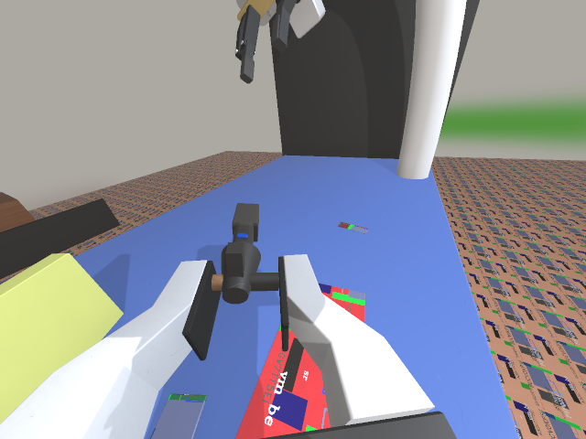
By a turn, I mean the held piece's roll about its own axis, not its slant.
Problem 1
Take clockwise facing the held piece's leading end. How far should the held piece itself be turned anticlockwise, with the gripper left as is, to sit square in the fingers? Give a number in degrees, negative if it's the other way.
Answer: -5
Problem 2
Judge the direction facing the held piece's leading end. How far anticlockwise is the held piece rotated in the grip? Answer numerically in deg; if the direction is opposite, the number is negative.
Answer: 5
